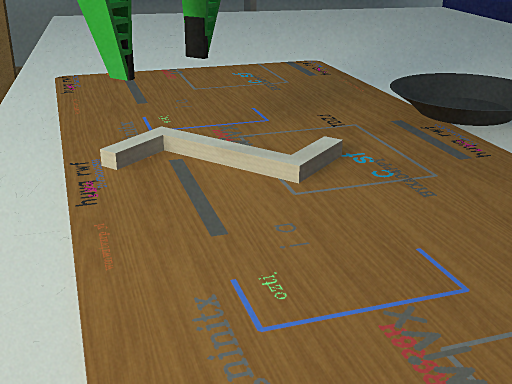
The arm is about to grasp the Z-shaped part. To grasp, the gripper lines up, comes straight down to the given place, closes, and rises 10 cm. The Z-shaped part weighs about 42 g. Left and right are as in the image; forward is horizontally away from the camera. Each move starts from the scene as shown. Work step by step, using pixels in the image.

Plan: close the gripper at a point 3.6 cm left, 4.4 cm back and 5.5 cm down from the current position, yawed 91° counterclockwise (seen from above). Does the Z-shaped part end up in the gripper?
Open fingertips: (67, 147) and (152, 167)
Their height above the table: 0.9 cm
Way in: clear.
The fingers overlap it by 0.4 cm from their tips.
Width at the pads: 1.5 cm
Once gripped, the pads press on it head-on.
Weight: about 42 g
Center of mass: (224, 152), 8.2 cm horizontally from the middle of where it's gripped
The pads can hold that.
Answer: Yes

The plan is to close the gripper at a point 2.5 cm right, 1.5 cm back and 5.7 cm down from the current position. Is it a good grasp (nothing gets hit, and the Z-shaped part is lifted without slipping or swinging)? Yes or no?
Open fingertips: (163, 162) and (226, 132)
Their height above the table: 0.7 cm
Way in: clear.
The fingers overlap it by 0.6 cm from their tips.
Width at the pads: 1.5 cm
Once gripped, the pads press on it head-on.
Weight: about 42 g
Center of mass: (224, 152), 2.5 cm horizontally from the middle of where it's gripped
The pads can hold that.
Answer: Yes

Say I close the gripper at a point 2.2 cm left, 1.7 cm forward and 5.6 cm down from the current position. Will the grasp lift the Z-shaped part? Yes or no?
Open fingertips: (105, 146) and (172, 120)
Their height above the table: 0.7 cm
Way in: clear.
Between the pads: nothing. They close 0.5 cm to the side of it.
Answer: No
